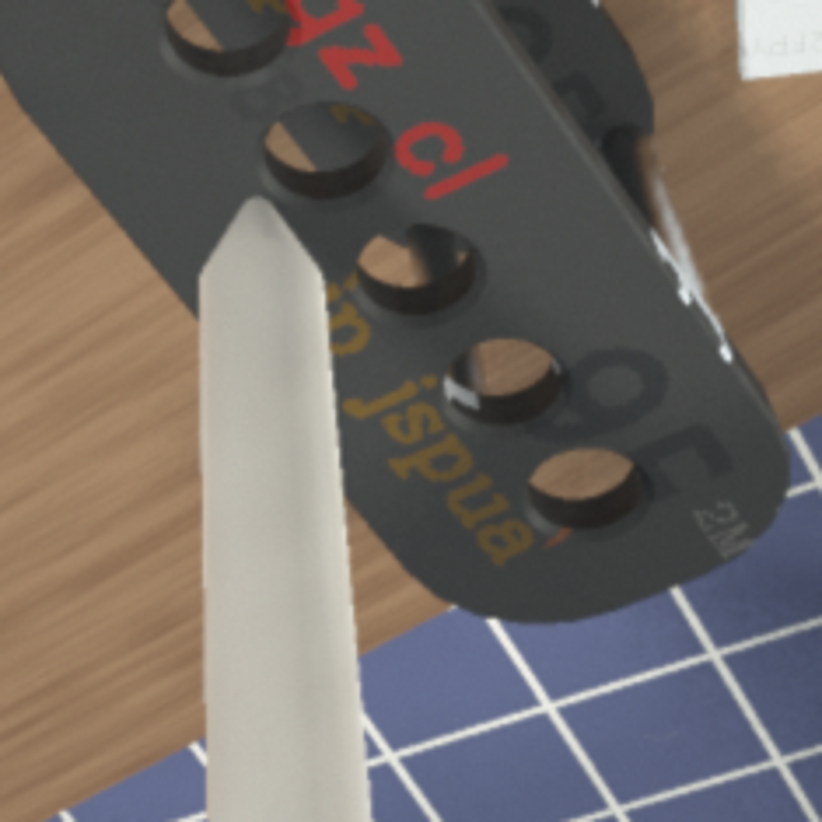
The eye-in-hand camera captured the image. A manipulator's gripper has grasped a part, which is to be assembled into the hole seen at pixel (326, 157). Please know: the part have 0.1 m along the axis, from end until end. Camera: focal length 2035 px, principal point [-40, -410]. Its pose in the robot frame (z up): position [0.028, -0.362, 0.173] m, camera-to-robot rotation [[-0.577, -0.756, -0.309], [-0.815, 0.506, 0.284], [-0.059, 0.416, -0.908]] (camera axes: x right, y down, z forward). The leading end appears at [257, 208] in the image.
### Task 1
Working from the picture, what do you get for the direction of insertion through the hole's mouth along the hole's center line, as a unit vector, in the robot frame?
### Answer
[0.00, 0.00, -1.00]

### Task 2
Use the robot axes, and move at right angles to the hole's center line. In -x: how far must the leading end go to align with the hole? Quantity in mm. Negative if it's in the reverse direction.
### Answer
4.8

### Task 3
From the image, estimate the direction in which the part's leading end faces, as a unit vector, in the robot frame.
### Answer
[0.00, -0.04, -1.00]

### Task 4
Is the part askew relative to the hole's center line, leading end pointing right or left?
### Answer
Right

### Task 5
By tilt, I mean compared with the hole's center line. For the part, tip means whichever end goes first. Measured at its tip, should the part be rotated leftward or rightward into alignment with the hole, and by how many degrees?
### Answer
Leftward, 2°

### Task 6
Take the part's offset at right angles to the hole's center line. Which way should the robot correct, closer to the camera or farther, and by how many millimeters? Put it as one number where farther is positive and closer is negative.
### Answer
+2.6 mm

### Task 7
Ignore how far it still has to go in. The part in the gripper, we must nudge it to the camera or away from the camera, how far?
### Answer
Away from the camera, 2.6 mm.

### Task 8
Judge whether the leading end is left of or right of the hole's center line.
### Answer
Left

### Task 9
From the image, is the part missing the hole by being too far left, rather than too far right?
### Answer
Yes

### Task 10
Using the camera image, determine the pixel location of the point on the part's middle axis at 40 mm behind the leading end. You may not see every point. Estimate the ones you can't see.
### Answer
[284, 722]

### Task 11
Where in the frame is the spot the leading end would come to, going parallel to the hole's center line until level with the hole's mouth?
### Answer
[249, 137]

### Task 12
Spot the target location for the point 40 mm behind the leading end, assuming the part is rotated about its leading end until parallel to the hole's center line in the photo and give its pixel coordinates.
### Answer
[311, 714]
